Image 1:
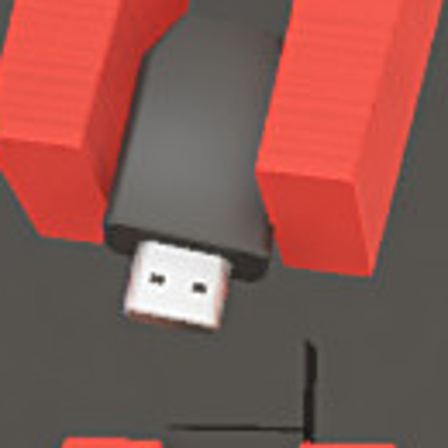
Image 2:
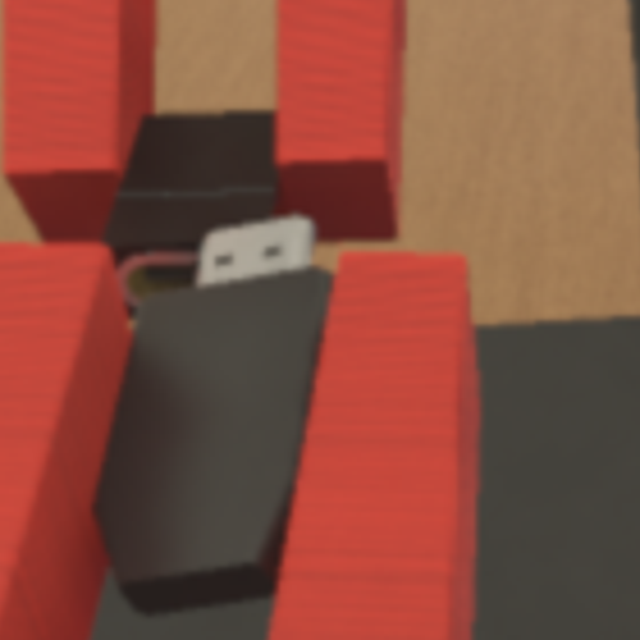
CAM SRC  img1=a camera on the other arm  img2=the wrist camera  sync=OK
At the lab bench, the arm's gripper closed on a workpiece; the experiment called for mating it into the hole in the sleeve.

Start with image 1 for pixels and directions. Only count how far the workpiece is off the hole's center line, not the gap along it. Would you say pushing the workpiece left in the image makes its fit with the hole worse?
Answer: Yes
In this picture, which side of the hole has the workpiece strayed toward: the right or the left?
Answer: It has strayed toward the left.
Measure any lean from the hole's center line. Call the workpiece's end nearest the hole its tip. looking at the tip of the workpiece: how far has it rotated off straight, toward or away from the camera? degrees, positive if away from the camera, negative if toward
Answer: -17°
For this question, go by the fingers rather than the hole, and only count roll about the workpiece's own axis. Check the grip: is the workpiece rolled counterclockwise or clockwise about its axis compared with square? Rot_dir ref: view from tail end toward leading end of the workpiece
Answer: Counterclockwise
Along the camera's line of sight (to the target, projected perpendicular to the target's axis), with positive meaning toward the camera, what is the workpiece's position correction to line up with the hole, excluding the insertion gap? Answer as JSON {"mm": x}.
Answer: {"mm": -2.6}
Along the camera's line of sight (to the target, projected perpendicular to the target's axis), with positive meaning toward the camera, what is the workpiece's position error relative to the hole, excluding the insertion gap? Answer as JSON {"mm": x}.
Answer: {"mm": 2.6}
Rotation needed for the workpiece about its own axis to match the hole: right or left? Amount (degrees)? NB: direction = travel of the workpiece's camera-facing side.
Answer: 15° left
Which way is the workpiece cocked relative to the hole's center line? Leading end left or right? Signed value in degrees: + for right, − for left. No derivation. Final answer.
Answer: -9
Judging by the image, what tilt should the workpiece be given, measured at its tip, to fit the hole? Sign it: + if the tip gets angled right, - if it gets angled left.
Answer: 9°
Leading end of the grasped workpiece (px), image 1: [170, 323]
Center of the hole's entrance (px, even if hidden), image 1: [244, 341]
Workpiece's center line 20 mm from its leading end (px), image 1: [211, 131]
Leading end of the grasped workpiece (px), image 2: [260, 234]
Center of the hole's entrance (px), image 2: [188, 280]
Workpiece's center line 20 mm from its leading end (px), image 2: [222, 452]
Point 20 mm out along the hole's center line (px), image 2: [154, 429]
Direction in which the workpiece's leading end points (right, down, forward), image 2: [-0.04, -0.73, 0.68]
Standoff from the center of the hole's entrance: 0.9 mm
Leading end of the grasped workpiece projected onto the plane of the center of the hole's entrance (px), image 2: [261, 229]
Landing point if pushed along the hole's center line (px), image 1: [170, 333]
